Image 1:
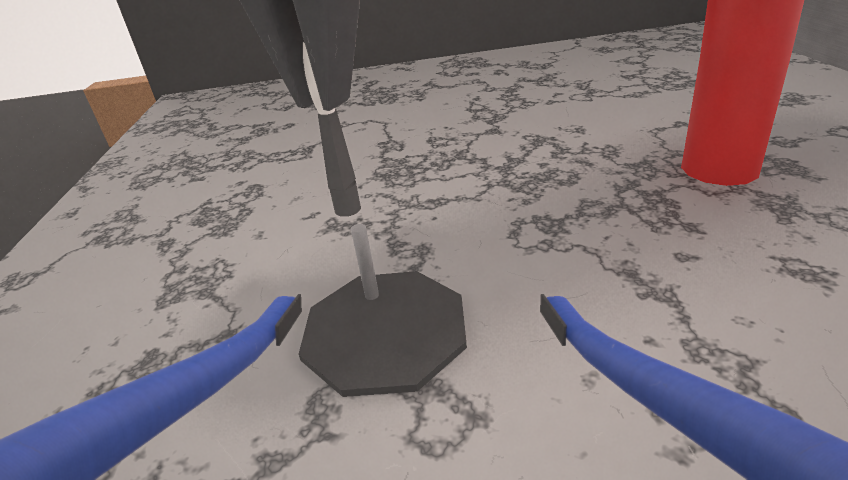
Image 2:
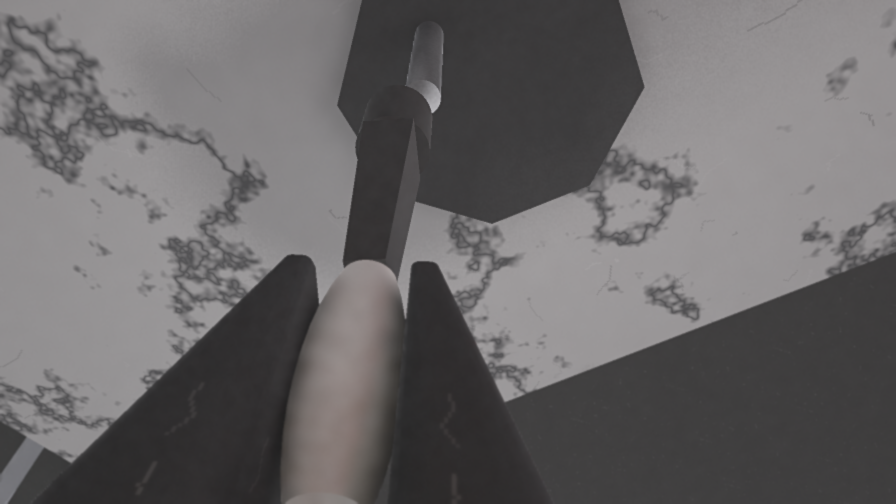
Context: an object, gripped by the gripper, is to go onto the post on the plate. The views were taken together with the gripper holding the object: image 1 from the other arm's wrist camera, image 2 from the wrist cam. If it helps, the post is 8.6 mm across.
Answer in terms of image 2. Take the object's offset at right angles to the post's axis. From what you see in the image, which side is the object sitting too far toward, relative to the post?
The left

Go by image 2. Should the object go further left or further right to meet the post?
right

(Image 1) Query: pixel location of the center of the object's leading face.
(347, 209)

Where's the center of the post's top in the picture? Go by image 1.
(358, 228)

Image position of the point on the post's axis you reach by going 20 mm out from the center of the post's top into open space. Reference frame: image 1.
(351, 197)

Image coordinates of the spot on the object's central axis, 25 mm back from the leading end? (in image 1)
(339, 169)

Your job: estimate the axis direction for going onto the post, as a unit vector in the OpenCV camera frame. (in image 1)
[0.11, 0.83, 0.54]

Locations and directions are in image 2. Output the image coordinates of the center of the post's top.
(422, 98)

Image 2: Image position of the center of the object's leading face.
(398, 116)

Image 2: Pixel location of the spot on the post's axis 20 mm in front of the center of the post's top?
(418, 135)

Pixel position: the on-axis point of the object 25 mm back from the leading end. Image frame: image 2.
(388, 172)

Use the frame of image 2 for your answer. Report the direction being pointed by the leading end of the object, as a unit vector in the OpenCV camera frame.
[0.01, -0.60, 0.80]

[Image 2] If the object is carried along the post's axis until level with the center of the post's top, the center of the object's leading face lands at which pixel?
(402, 97)

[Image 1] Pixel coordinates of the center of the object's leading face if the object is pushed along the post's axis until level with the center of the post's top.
(351, 226)

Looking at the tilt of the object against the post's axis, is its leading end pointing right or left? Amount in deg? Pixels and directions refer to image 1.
0°

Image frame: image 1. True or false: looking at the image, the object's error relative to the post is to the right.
False
